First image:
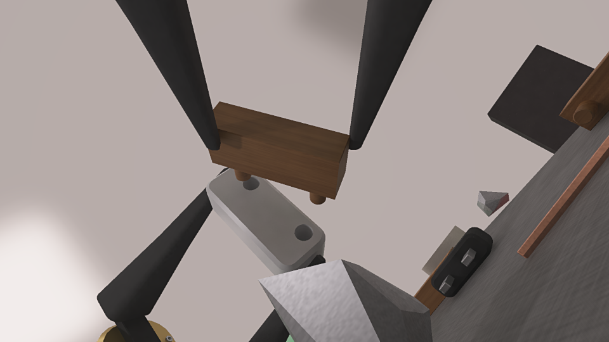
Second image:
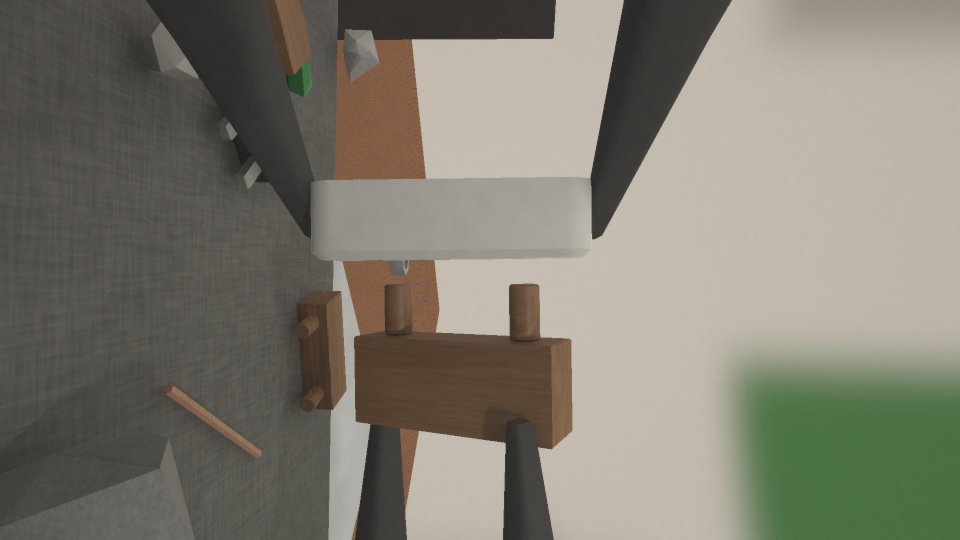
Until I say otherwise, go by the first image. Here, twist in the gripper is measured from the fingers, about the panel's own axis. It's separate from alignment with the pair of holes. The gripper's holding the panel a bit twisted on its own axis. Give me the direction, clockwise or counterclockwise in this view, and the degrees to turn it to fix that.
Counterclockwise, 21°
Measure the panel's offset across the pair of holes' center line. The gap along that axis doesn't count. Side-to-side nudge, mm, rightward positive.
-3.0 mm
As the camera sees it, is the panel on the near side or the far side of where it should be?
the far side
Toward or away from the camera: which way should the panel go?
Toward the camera
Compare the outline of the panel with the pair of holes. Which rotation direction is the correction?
Clockwise
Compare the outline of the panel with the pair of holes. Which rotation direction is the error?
Counterclockwise
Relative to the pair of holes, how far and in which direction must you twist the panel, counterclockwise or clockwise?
Twist it 26° clockwise.
